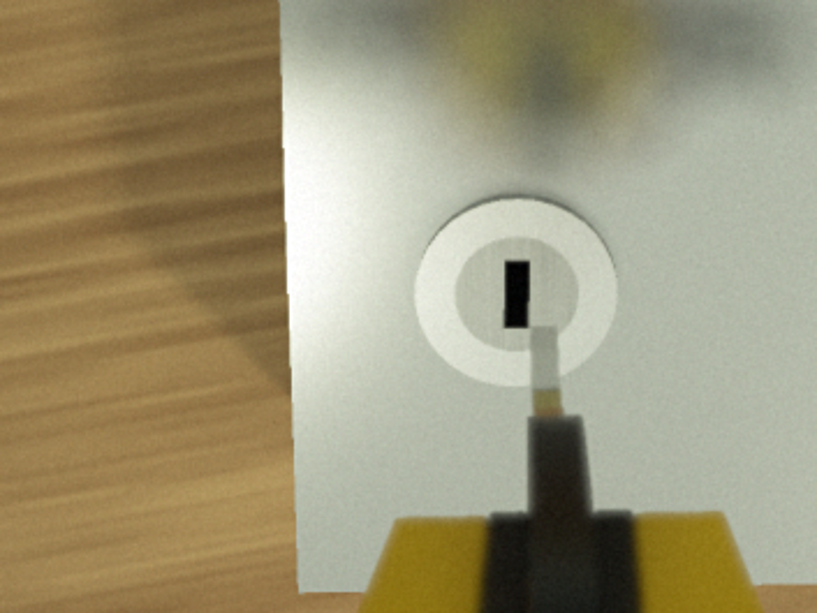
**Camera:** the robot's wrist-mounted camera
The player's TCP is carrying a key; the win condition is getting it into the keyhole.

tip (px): (543, 347)
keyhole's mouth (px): (516, 294)
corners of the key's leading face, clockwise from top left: (531, 336), (555, 335), (555, 359), (531, 359)
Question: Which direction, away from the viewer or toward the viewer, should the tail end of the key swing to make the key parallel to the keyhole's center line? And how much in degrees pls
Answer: 1° away
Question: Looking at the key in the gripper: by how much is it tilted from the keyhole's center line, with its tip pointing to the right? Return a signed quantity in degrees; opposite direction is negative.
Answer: -1
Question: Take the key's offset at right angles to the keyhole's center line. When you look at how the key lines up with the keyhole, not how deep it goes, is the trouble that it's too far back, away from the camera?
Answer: No
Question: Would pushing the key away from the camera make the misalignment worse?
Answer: No
